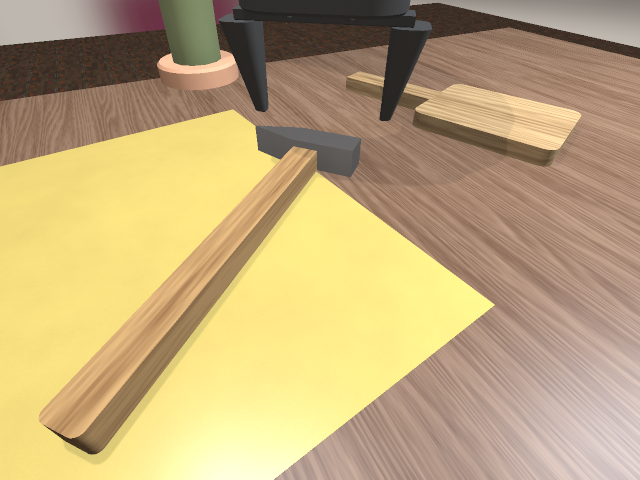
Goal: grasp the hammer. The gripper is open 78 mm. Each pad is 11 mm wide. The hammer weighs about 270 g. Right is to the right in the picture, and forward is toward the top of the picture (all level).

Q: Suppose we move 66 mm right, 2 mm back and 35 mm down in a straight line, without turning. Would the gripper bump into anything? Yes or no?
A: Yes
